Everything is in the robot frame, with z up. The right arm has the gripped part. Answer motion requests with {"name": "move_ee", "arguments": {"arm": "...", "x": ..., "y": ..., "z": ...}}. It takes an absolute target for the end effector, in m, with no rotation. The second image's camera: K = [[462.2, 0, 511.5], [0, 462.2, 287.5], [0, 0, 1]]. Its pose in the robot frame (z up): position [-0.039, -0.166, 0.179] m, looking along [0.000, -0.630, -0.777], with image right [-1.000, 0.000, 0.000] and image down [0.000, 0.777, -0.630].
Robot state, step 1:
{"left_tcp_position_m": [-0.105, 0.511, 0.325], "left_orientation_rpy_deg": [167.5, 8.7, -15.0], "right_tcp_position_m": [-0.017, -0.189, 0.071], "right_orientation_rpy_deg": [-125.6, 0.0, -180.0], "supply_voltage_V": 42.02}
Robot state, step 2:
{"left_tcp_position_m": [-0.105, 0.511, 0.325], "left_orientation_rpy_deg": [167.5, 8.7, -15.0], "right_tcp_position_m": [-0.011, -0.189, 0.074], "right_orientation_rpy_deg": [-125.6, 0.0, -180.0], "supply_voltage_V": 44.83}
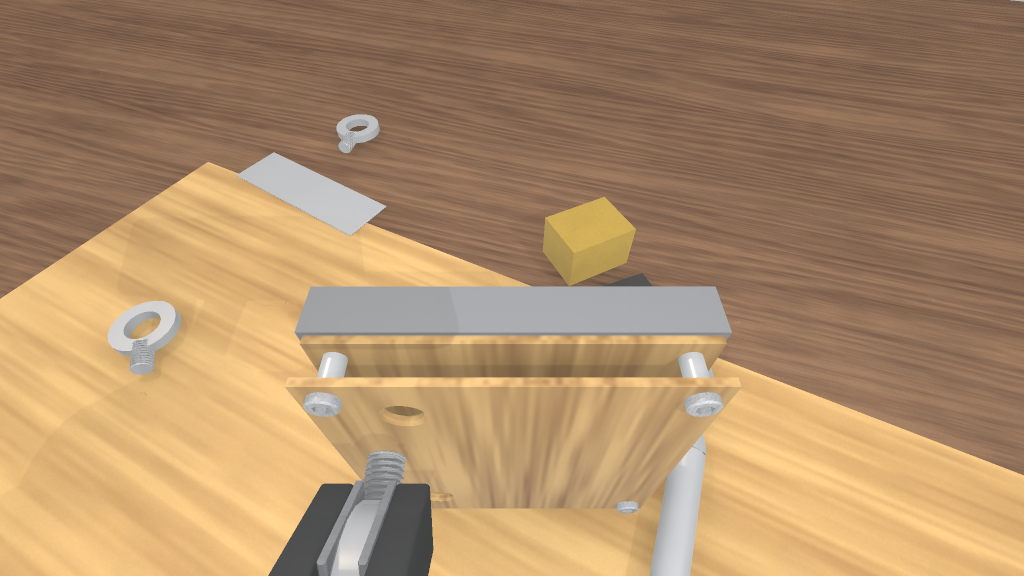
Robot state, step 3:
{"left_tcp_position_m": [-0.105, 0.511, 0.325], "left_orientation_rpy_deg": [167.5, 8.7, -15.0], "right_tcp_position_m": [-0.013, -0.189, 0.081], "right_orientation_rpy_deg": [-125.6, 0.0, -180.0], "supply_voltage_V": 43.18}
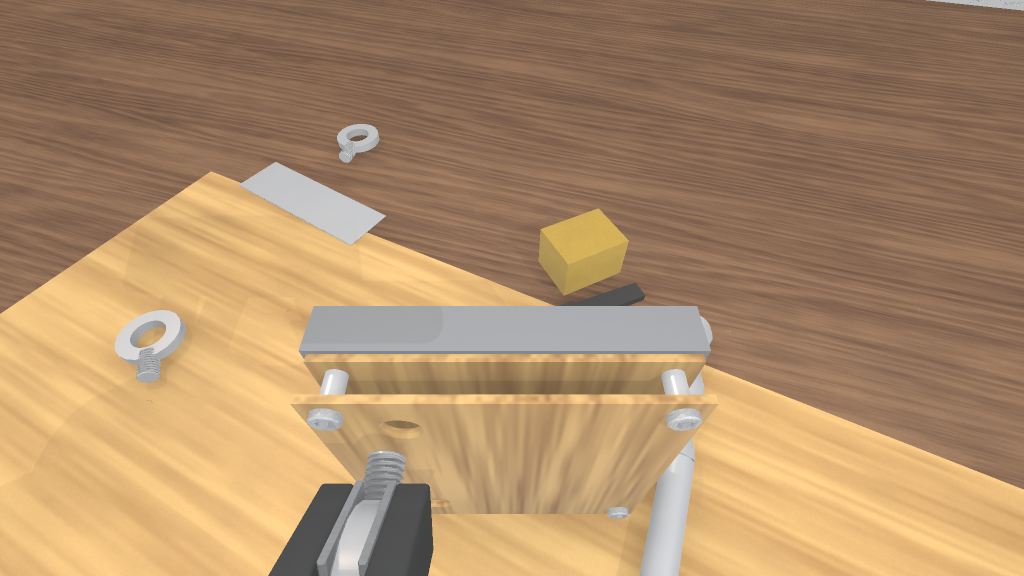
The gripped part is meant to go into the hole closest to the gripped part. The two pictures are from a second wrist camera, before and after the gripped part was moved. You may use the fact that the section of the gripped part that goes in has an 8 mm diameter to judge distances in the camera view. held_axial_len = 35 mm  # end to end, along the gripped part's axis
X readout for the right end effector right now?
-0.013
